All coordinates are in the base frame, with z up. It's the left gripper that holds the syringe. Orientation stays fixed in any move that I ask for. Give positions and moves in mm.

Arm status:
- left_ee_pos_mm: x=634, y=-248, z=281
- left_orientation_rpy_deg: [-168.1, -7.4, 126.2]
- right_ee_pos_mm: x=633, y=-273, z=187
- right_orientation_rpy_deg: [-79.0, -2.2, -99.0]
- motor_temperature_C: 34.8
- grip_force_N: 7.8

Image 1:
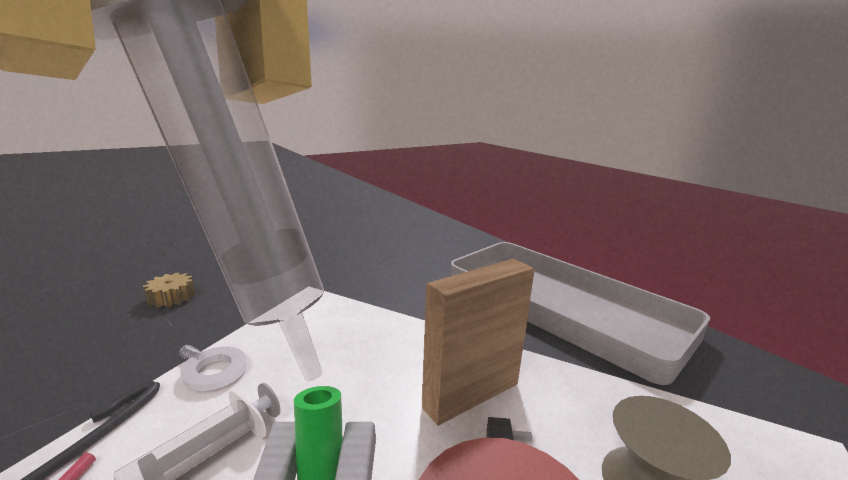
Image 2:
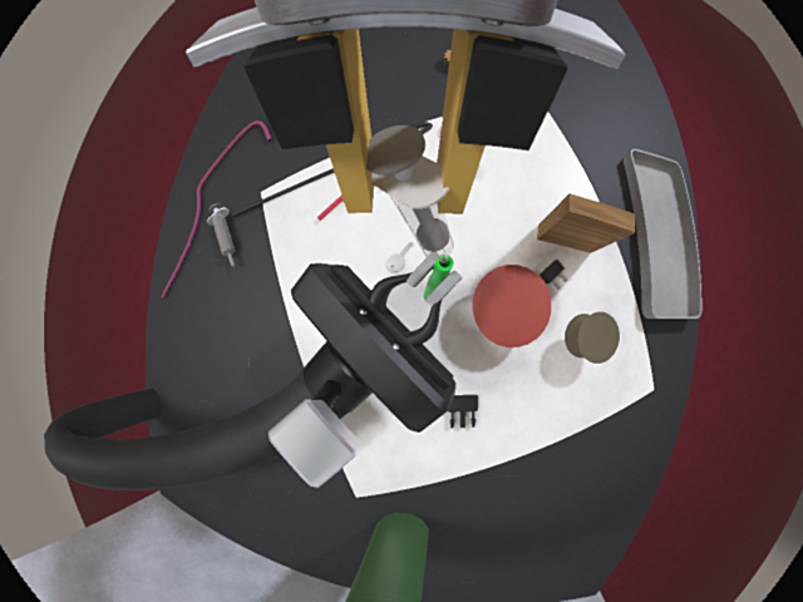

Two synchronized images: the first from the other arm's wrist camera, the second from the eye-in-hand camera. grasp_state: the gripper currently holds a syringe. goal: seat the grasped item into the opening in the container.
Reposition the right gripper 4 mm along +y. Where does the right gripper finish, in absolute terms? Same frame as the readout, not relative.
x=633, y=-269, z=187
